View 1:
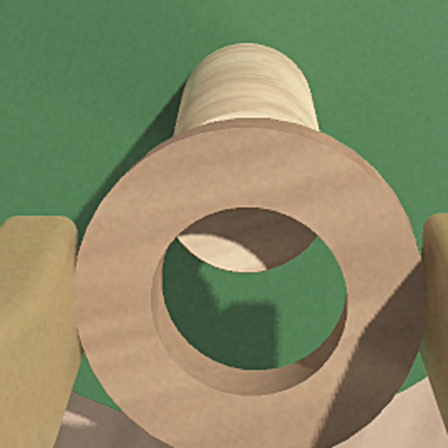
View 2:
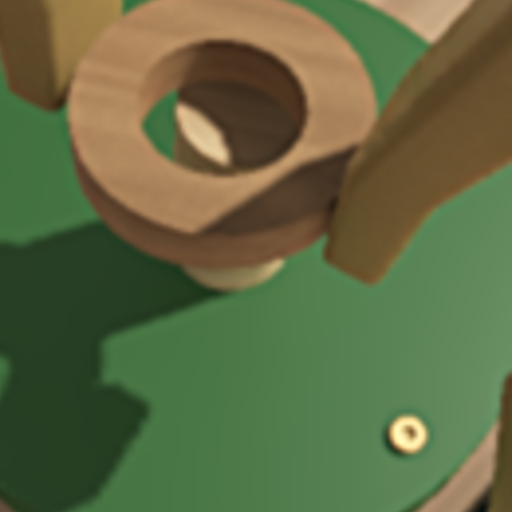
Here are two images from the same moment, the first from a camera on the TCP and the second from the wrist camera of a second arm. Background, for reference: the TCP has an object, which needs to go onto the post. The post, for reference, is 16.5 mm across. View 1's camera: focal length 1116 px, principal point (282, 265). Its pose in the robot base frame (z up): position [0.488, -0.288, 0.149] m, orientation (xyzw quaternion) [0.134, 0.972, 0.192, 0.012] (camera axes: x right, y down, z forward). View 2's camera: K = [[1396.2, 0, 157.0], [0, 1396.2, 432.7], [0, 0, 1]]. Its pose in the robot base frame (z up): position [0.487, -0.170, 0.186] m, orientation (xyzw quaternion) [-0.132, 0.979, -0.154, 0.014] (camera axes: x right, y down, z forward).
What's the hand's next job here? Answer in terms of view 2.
Swing the object's back end 7.7° towards the camera, pivoting on its leading end. Shift the object 2.7 mm right and 7.6 mm away from the camera. Then guide it straight on.
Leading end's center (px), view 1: (253, 283)
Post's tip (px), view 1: (247, 194)
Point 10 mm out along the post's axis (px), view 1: (247, 229)
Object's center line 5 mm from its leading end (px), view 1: (250, 298)
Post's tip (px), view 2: (248, 103)
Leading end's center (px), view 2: (219, 145)
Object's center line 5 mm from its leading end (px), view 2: (221, 116)
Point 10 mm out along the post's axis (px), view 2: (255, 53)
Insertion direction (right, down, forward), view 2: [-0.01, 0.30, 0.95]
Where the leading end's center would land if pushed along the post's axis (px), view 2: (217, 159)
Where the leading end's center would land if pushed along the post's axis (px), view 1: (253, 270)

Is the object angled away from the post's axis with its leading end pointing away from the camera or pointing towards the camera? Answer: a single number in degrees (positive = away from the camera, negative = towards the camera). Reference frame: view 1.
6.6

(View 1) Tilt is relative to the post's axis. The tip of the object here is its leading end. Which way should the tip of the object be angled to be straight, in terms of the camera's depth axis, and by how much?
Toward the camera, 6.6°
